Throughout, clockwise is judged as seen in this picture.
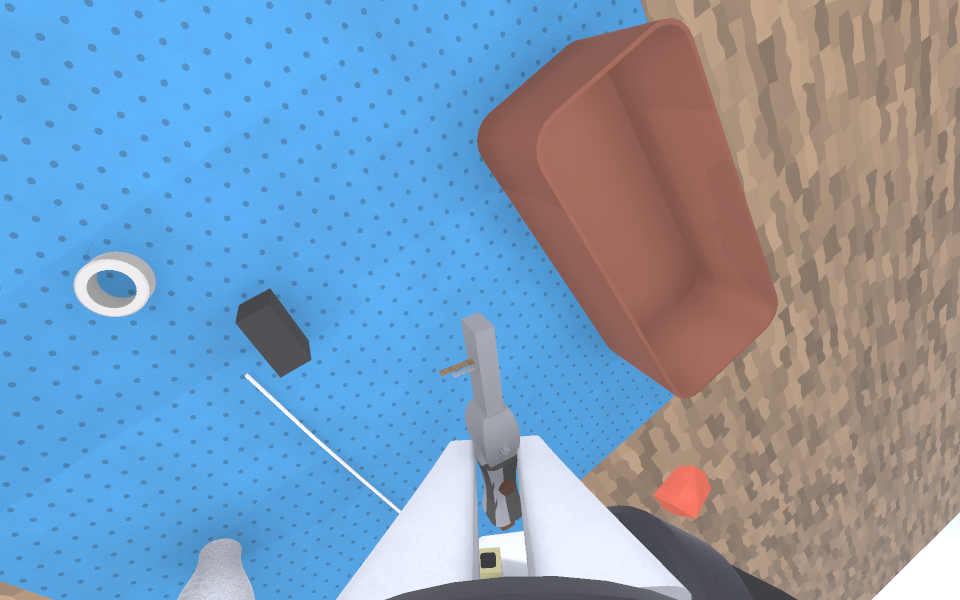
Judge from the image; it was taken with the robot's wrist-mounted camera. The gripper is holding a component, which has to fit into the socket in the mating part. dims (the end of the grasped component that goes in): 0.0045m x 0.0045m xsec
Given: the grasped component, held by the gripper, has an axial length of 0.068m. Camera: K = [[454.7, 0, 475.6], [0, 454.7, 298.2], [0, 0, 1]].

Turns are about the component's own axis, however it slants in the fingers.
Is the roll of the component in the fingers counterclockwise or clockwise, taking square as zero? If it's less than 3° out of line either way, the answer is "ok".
Counterclockwise
